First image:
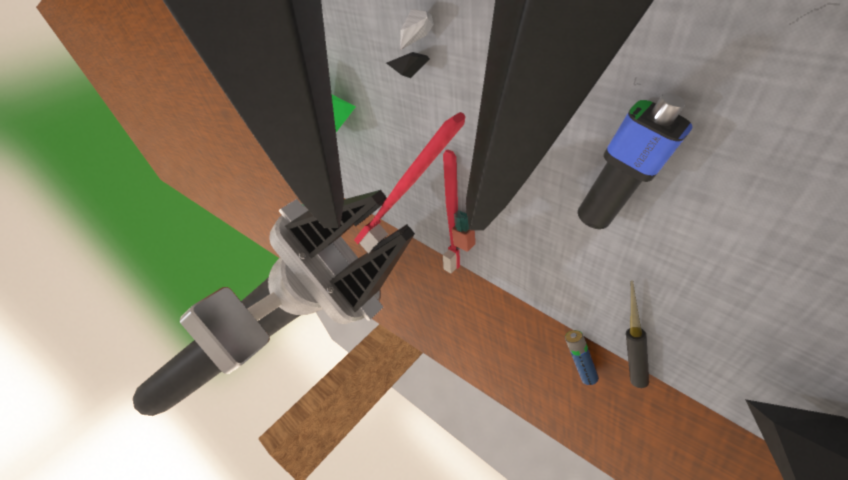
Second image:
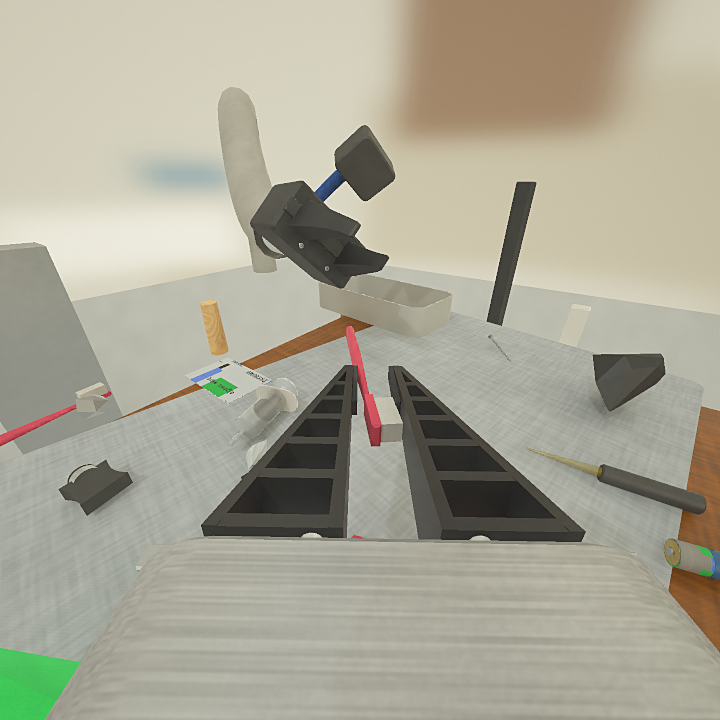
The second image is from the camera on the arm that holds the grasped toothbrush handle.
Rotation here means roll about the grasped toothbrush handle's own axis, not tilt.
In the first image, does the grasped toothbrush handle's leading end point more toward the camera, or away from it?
toward
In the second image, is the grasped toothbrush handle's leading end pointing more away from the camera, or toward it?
away
